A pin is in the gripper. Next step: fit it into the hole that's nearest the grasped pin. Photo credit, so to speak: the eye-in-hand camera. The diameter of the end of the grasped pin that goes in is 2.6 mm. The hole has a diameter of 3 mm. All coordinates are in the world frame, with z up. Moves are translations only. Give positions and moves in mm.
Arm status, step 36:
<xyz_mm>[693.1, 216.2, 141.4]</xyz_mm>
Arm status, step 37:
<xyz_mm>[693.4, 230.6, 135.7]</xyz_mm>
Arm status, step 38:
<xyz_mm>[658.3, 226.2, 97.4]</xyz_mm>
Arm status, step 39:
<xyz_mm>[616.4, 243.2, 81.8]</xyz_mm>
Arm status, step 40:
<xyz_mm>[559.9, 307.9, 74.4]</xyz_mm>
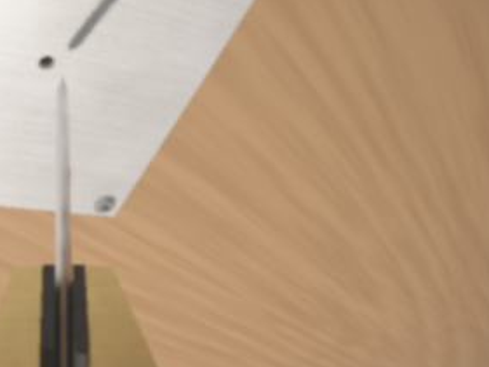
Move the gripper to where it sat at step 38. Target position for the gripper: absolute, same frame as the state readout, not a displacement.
[658.3, 226.2, 97.4]
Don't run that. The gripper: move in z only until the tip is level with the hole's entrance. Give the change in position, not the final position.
[0.0, 0.0, -5.5]
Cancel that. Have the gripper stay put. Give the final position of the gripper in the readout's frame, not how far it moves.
[559.9, 307.9, 74.4]
